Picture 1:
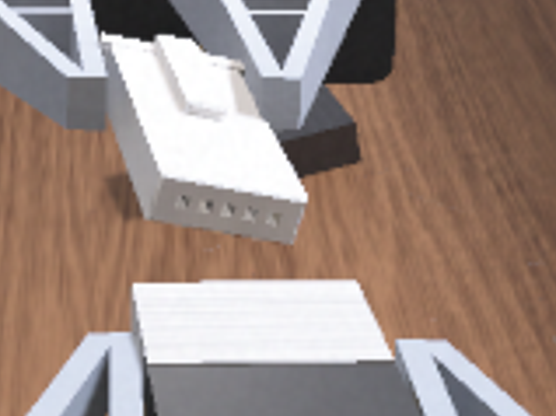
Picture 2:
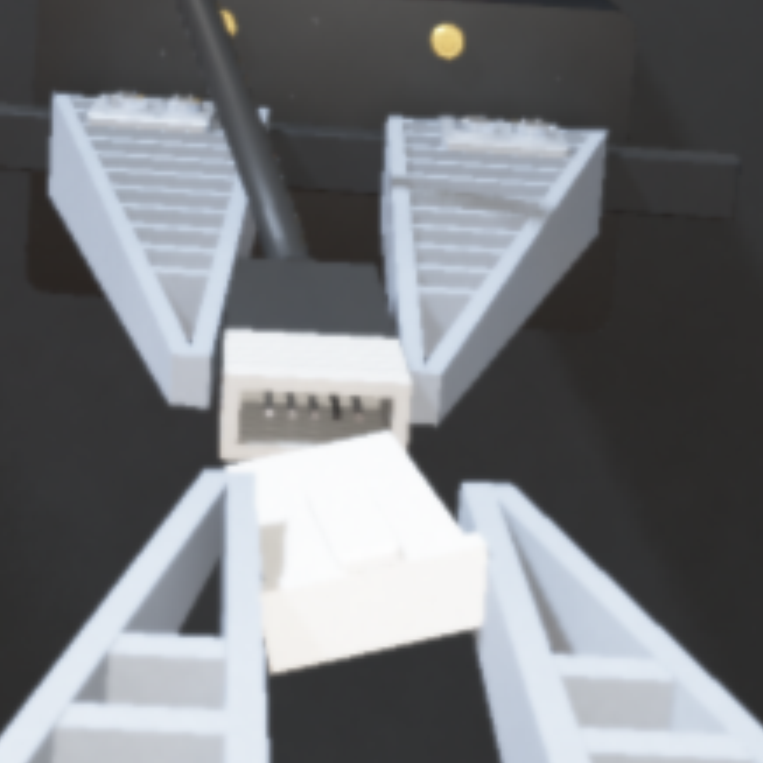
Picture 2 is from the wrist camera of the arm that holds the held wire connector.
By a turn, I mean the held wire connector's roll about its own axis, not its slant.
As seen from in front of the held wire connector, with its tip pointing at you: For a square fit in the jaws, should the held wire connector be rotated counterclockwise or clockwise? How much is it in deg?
13.8° counterclockwise

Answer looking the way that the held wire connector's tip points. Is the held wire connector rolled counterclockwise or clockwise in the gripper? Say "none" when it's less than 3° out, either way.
Counterclockwise
